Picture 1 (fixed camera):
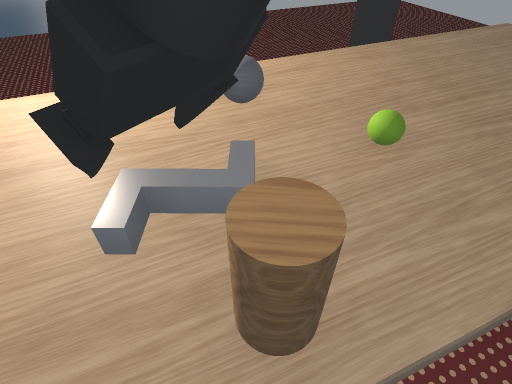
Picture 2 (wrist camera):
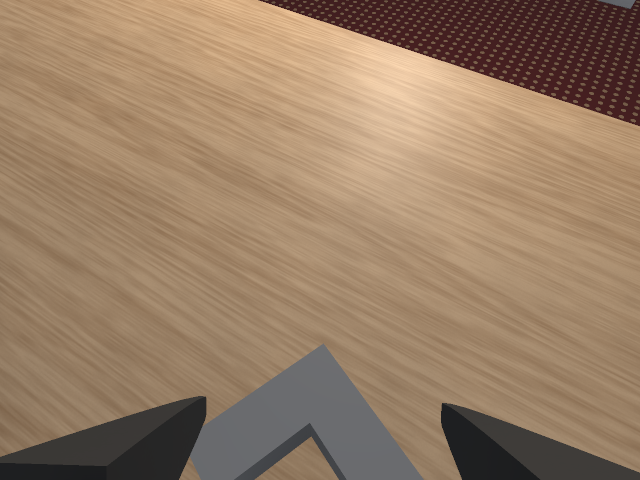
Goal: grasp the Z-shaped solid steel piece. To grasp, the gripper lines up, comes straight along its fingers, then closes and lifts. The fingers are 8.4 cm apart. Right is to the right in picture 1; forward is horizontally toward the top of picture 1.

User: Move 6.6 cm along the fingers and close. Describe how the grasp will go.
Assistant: It slips out of the fingers as they lift.
